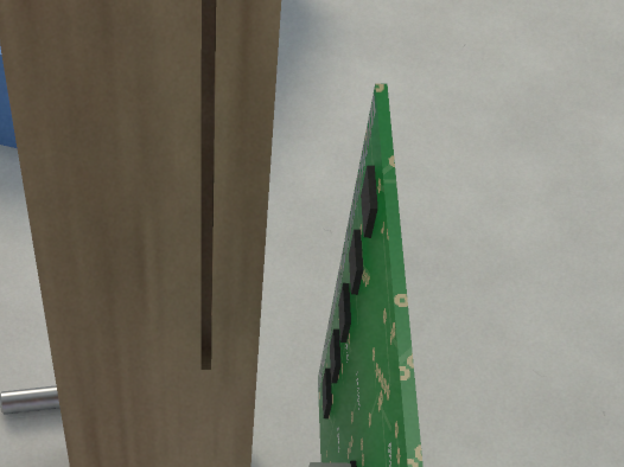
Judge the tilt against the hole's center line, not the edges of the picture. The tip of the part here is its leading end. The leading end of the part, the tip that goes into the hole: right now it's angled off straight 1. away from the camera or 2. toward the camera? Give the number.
2
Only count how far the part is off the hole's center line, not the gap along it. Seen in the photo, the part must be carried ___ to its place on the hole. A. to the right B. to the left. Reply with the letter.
B
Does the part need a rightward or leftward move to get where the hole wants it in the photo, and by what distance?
Leftward, 23.3 mm
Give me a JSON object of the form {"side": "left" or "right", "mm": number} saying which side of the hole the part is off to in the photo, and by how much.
{"side": "right", "mm": 23.3}
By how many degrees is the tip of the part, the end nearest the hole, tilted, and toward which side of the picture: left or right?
3° to the right
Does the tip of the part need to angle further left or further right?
Further left
